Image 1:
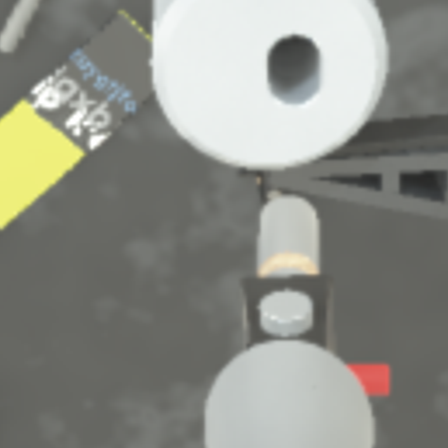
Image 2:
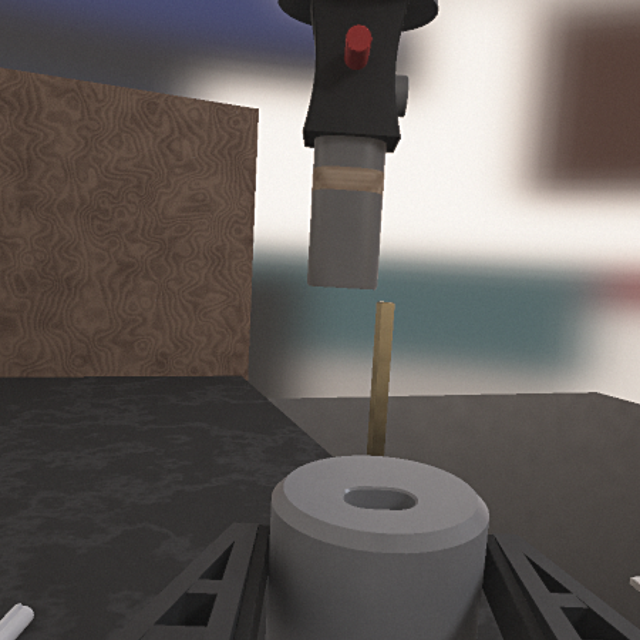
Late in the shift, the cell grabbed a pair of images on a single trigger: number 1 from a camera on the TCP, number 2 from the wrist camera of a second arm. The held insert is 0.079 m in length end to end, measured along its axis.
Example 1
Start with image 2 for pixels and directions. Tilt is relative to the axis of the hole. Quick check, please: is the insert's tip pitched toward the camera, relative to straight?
Yes
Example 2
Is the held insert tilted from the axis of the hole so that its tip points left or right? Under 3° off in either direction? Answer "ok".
ok
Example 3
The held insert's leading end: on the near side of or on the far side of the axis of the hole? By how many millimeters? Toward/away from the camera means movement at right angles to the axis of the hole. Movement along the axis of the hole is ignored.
far side, 2.4 mm
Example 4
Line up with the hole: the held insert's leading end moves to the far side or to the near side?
near side
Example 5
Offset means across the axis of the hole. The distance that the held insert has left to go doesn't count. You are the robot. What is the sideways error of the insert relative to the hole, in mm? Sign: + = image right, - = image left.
-7.1 mm
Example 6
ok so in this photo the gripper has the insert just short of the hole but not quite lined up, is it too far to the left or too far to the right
too far to the left
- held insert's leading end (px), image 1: (289, 229)
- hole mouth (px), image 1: (294, 71)
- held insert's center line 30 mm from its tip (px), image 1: (288, 388)
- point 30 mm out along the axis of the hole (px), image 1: (312, 182)
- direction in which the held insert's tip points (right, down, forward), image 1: [0.06, -0.49, 0.87]
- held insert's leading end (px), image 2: (342, 287)
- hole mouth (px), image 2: (379, 497)
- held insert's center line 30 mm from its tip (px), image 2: (355, 60)
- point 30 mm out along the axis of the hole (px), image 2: (395, 282)
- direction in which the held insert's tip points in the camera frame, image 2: [-0.06, 0.99, 0.09]
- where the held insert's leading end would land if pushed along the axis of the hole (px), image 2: (330, 487)
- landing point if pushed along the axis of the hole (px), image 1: (275, 119)
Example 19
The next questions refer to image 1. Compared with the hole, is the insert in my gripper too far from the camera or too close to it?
It's too far from the camera.
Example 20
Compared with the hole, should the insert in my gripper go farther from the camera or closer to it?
It should go closer to the camera.
